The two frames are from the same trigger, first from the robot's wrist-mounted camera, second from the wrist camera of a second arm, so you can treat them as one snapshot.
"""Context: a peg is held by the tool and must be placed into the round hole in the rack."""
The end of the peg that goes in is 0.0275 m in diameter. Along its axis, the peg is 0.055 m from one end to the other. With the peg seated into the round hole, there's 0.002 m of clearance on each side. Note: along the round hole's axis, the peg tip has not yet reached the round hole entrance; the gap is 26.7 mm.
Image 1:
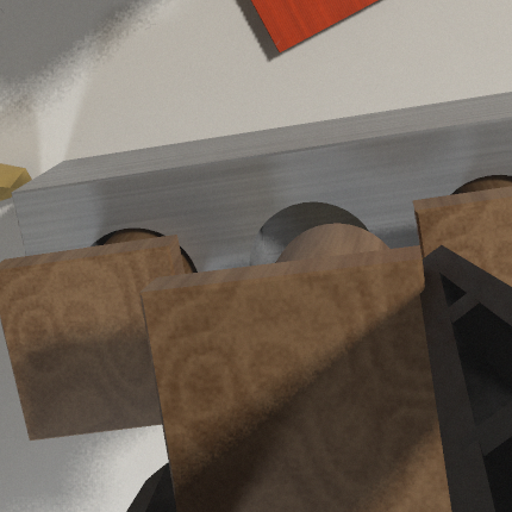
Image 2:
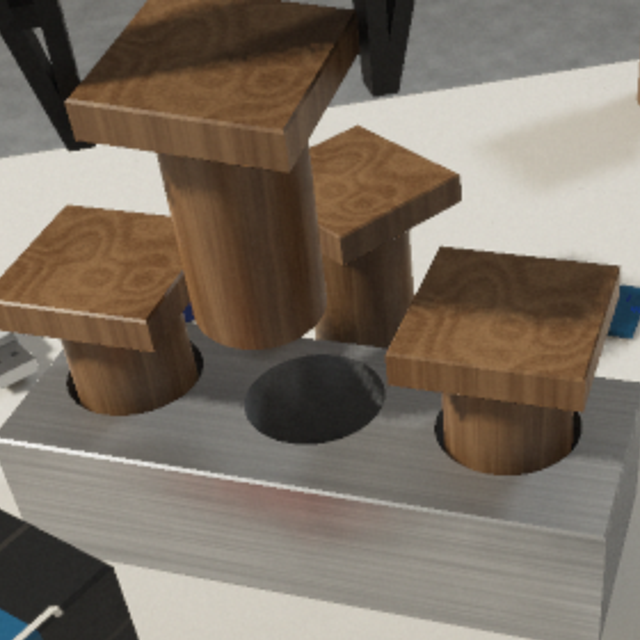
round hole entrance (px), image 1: (314, 264)
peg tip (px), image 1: (338, 289)
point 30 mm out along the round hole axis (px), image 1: (306, 318)
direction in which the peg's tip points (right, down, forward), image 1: [0.13, -0.07, 0.99]
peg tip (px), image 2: (260, 303)
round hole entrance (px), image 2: (314, 397)
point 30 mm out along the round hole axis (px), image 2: (297, 283)
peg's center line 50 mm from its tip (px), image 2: (221, 81)
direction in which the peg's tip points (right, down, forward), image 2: [0.02, 0.61, 0.79]
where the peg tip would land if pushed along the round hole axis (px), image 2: (278, 404)
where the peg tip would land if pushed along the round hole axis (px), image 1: (340, 245)
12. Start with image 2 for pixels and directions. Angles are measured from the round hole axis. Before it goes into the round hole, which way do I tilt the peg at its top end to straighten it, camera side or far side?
Far side
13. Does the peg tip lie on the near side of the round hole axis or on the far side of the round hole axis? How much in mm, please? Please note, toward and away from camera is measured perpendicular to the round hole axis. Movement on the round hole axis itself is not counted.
near side, 0.4 mm
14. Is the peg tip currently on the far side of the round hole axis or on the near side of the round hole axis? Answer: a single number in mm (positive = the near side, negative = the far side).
0.4
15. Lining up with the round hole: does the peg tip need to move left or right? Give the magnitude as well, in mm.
right, 8.1 mm
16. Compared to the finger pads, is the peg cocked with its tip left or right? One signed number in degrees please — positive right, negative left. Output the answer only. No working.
0
